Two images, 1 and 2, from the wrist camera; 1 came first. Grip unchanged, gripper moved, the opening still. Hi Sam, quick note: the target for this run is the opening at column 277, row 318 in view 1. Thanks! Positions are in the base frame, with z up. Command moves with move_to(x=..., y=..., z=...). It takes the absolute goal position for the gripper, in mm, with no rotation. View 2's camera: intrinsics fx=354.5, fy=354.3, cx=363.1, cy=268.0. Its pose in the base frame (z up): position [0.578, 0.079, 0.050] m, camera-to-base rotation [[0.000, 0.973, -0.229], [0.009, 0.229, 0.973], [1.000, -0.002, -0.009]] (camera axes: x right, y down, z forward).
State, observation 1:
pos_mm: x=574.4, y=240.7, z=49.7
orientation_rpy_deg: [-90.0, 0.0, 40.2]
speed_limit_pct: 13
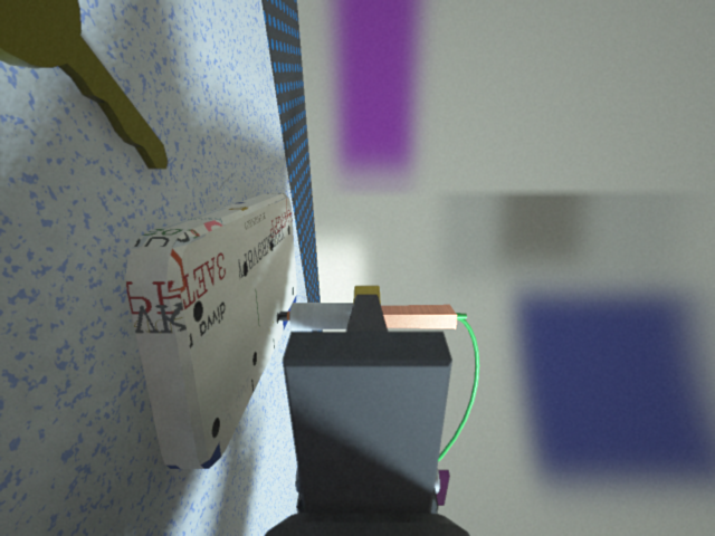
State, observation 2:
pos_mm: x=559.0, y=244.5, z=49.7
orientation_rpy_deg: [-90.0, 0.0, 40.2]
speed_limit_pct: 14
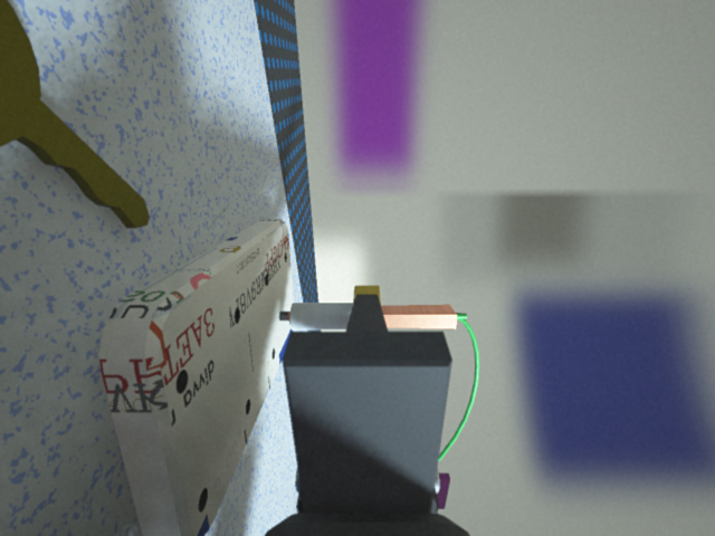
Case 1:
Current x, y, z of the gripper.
x=559.0, y=244.5, z=49.7

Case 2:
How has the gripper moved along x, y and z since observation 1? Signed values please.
x=-15.4, y=3.8, z=0.0

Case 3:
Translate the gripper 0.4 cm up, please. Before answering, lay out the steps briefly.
Now at x=559.0, y=244.5, z=49.7
Move by x=0.0, y=0.0, z=4.0
x: 559.0 + 0.0 = 559.0
y: 244.5 + 0.0 = 244.5
z: 49.7 + 4.0 = 53.7
Answer: move_to(x=559.0, y=244.5, z=53.7)
